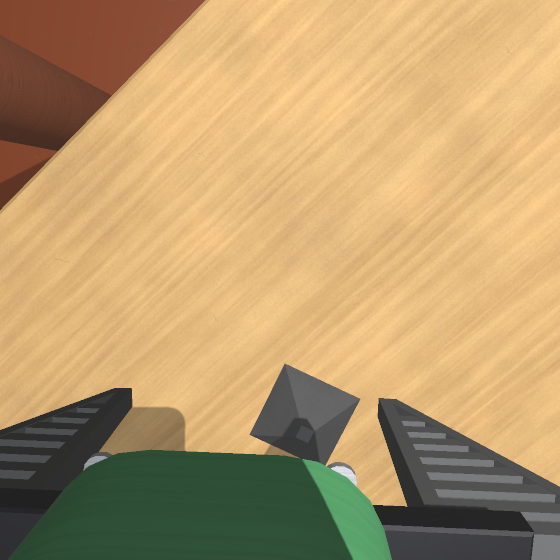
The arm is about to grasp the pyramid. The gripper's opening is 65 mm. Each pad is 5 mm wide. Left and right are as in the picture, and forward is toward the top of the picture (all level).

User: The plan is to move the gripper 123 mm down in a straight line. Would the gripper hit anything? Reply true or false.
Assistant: true
